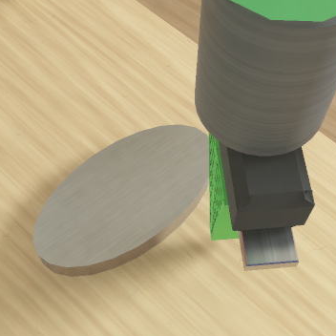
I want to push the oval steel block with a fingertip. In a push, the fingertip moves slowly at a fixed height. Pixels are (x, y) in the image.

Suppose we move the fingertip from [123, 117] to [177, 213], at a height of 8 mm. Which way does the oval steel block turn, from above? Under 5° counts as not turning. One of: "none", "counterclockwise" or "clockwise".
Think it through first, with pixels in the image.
In the image, it goes mostly down.
The center of mass is at [127, 197].
The push's line passes right of the center of mass.
Pushing down, right of the center of mass, turns it clockwise.
Answer: clockwise
